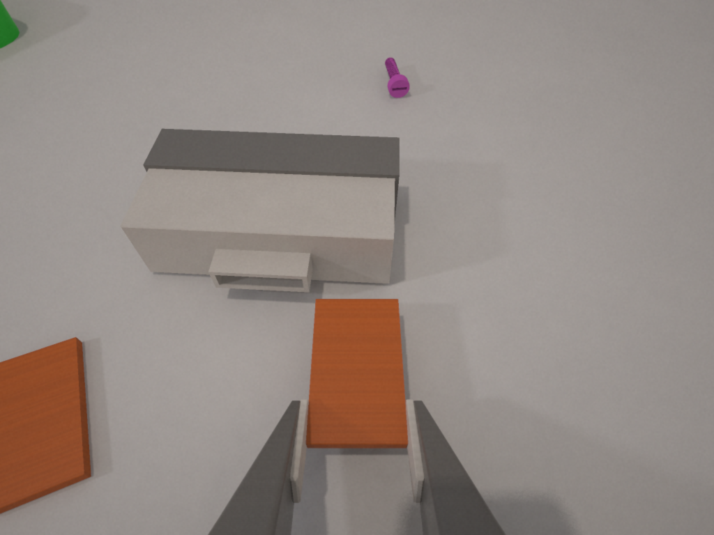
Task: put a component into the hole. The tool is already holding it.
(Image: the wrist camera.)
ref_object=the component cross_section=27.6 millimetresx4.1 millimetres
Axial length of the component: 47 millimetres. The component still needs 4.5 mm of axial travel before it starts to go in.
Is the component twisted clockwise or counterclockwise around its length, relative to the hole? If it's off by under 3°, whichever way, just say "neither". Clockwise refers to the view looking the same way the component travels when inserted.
neither
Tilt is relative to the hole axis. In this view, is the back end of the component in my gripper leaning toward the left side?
No
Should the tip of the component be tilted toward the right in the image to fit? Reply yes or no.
yes
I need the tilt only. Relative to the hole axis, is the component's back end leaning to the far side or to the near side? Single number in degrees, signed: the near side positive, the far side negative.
2
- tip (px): (357, 301)
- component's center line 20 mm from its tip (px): (357, 356)
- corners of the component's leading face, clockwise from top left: (315, 298), (398, 298), (397, 305), (316, 305)
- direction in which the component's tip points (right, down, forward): [0.00, -0.79, 0.61]
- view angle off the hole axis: 58°
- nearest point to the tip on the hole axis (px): (257, 293)
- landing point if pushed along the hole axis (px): (357, 290)
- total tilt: 4°
